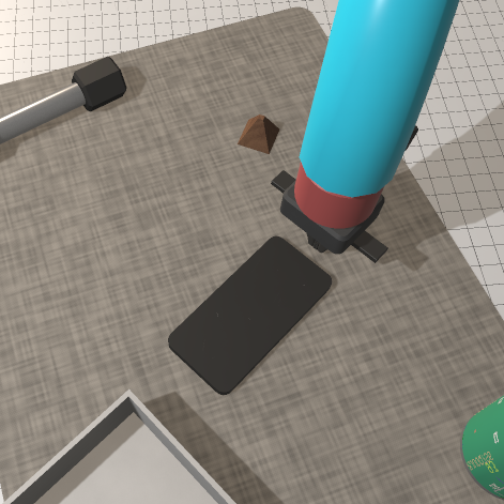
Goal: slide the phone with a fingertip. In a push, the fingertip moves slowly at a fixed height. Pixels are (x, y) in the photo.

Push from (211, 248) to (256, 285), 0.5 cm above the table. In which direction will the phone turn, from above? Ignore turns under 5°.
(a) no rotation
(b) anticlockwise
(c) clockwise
c
